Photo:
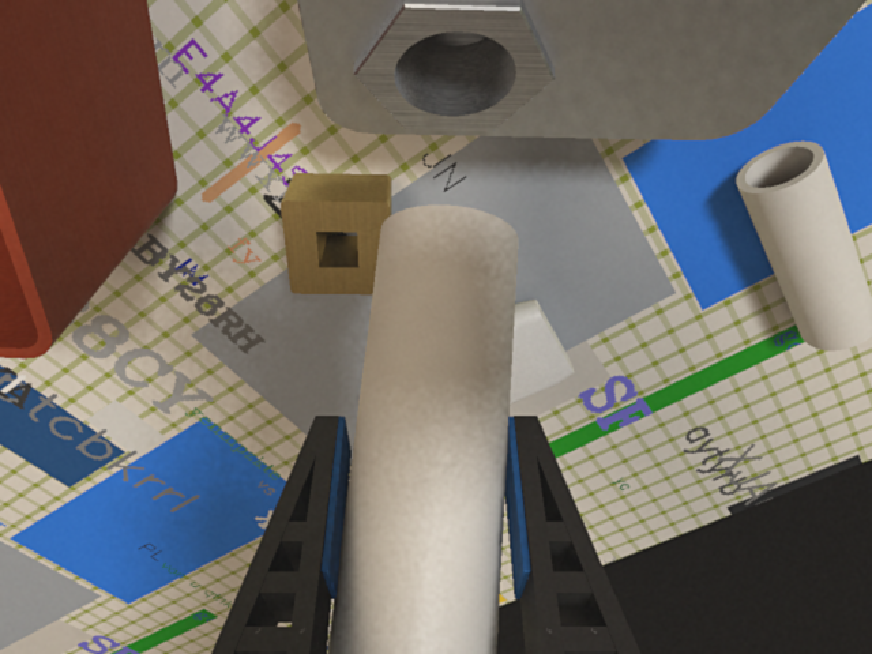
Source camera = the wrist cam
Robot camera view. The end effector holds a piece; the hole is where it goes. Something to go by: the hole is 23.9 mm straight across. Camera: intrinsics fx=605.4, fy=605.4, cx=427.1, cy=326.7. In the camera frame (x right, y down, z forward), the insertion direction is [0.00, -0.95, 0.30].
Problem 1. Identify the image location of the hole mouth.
[454, 77]
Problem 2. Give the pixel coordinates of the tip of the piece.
[449, 238]
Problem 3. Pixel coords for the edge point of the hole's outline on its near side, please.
[454, 31]
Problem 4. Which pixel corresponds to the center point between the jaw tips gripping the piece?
[426, 434]
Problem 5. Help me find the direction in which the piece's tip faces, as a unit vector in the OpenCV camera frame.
[0.09, -0.95, 0.29]
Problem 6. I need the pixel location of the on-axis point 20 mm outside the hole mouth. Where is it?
[456, 166]
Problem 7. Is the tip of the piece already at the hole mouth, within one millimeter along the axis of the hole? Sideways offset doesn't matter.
no
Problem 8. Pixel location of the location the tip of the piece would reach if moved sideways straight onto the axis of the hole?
[458, 267]
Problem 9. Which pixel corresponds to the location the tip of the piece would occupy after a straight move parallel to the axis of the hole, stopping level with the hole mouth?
[446, 33]
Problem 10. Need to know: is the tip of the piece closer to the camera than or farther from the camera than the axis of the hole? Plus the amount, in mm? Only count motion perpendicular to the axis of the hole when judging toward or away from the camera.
closer, 11.5 mm
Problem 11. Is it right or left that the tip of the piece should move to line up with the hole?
right
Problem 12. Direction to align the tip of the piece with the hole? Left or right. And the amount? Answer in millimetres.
right, 1.4 mm
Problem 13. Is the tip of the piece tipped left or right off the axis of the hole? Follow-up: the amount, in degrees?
right, 5°
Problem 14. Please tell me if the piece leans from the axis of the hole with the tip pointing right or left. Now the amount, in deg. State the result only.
right, 5°
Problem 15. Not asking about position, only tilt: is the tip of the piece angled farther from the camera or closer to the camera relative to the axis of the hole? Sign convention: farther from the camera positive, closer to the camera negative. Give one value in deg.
0
